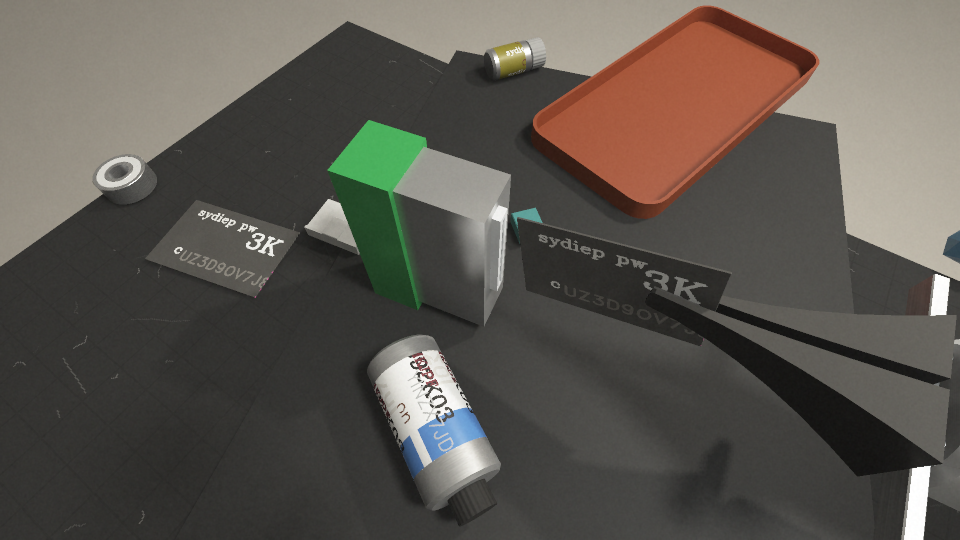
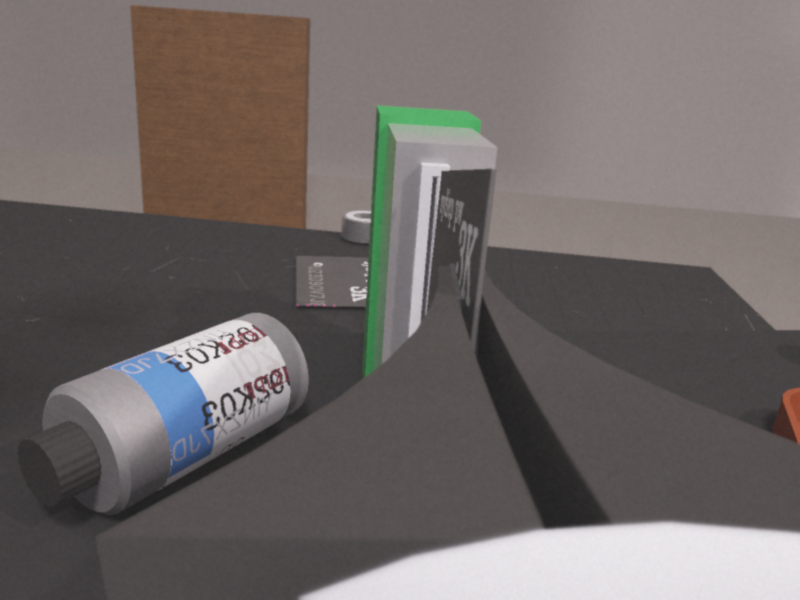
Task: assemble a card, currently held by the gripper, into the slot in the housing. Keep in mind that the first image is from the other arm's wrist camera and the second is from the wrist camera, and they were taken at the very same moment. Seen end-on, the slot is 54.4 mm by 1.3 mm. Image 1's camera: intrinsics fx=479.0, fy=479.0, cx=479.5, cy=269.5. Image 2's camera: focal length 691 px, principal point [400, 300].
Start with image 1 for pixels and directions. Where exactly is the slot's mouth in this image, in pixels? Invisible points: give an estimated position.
[501, 254]
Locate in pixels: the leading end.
[522, 256]
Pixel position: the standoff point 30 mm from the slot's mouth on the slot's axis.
[560, 275]
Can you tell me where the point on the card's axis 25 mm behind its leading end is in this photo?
[572, 271]
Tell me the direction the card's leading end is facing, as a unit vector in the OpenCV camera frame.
[-0.88, -0.28, 0.39]
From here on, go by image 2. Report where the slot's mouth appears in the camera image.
[427, 267]
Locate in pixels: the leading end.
[432, 266]
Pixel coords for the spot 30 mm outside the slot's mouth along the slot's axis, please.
[439, 303]
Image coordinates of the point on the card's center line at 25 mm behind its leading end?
[440, 279]
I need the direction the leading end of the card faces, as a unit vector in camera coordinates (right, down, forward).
[-0.03, -0.18, 0.98]
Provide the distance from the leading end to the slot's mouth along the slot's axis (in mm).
10.3
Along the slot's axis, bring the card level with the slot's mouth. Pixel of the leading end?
[428, 255]
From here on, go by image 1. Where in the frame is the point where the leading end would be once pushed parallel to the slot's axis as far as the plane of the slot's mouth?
[502, 249]
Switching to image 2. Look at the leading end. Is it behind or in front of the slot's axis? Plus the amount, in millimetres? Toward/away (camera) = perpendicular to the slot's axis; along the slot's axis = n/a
3.4 mm in front
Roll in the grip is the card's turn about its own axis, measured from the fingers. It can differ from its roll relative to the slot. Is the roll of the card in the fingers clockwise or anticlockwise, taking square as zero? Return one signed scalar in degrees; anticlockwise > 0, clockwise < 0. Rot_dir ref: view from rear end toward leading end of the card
-5
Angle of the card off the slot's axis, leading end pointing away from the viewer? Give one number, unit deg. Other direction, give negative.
11
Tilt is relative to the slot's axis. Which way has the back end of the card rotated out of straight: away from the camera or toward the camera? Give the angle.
Toward the camera, 11°
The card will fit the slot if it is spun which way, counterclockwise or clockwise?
counterclockwise
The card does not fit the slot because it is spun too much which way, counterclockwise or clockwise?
clockwise
